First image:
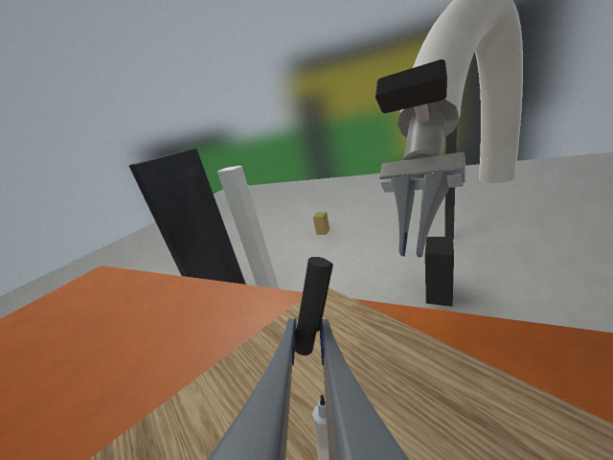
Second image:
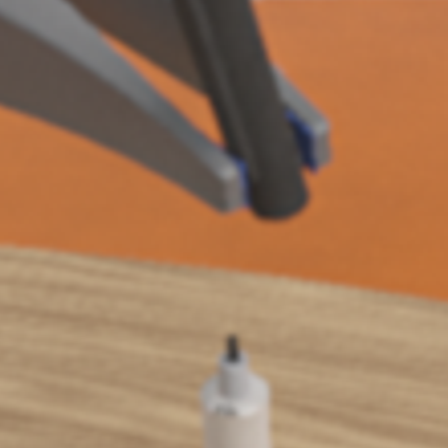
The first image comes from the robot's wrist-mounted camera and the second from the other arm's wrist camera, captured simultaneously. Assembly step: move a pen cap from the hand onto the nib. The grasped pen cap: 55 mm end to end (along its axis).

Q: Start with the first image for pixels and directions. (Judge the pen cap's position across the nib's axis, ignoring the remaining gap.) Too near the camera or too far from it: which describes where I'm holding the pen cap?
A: Too far from it.

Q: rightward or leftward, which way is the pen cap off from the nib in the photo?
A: leftward

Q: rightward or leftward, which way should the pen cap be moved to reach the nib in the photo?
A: rightward

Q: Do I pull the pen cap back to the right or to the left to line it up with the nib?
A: right

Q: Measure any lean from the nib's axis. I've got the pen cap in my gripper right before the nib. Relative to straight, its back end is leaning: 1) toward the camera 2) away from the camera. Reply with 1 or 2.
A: 1

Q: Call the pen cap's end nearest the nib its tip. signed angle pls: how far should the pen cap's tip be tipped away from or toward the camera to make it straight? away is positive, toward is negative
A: -2°

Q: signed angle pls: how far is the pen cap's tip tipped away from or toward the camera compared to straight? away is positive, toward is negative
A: +2°

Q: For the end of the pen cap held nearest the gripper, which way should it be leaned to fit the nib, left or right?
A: left

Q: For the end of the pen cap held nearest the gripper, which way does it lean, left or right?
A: right

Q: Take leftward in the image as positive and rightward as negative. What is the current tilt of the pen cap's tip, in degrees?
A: 14°
